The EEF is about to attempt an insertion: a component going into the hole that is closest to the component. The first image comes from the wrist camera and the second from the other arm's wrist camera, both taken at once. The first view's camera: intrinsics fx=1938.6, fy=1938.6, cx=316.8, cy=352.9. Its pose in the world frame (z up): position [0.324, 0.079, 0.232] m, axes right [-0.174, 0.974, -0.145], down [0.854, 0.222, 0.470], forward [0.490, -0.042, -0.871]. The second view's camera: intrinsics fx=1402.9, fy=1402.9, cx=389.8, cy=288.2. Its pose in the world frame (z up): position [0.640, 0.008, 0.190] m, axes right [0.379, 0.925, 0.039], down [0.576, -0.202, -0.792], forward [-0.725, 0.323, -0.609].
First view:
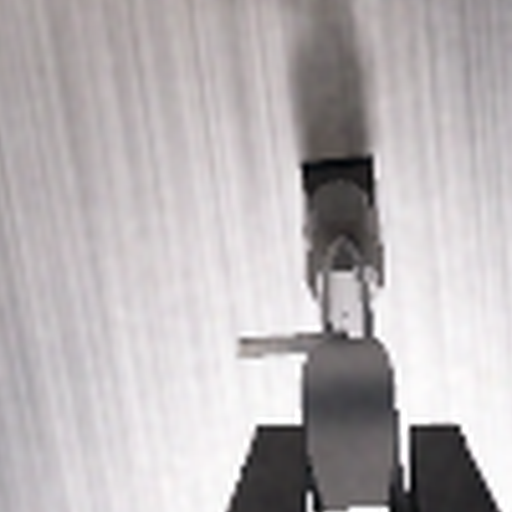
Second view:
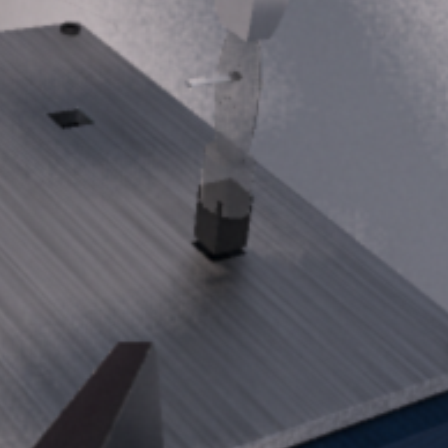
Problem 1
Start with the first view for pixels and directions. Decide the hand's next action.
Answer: It's lined up and straight, so push it straight in.
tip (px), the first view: (340, 198)
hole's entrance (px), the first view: (339, 191)
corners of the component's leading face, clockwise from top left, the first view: (304, 171), (370, 164), (375, 225), (311, 231)
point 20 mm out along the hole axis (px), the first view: (343, 263)
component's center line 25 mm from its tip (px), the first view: (345, 291)
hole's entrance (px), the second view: (218, 248)
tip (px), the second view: (220, 241)
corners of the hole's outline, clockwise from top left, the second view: (190, 242), (224, 234), (246, 253), (212, 262)
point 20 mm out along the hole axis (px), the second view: (228, 159)
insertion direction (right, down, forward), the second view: [-0.16, 0.84, 0.52]
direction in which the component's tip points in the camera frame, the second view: [-0.16, 0.84, 0.52]
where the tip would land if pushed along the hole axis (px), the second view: (219, 248)
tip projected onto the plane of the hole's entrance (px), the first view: (340, 193)
